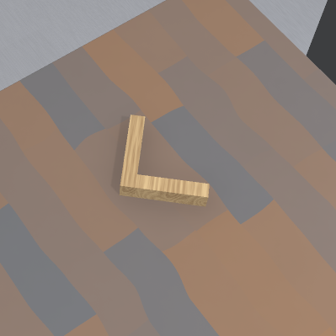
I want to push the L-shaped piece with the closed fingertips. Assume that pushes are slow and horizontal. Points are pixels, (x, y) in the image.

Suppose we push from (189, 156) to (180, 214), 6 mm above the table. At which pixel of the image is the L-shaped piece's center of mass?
(150, 171)

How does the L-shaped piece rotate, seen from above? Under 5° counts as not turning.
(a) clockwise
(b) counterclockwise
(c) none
a
